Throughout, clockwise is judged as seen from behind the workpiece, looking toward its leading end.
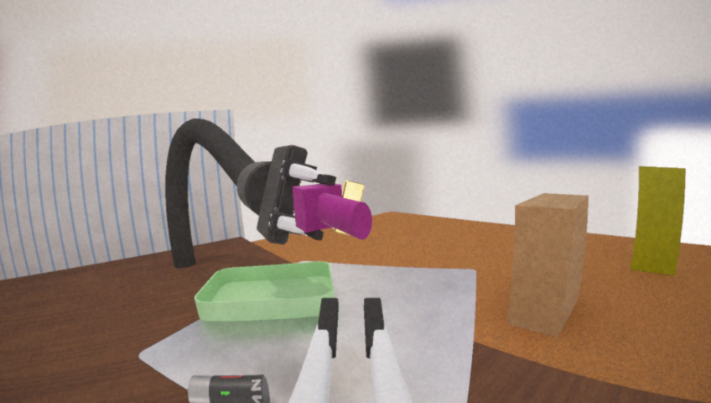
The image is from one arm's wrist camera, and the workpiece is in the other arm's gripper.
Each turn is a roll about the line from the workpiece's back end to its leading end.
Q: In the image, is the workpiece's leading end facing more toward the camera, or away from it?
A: toward
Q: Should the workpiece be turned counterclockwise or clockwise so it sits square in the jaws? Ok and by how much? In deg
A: counterclockwise, 19°
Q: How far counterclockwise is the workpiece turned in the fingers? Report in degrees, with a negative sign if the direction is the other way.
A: -19
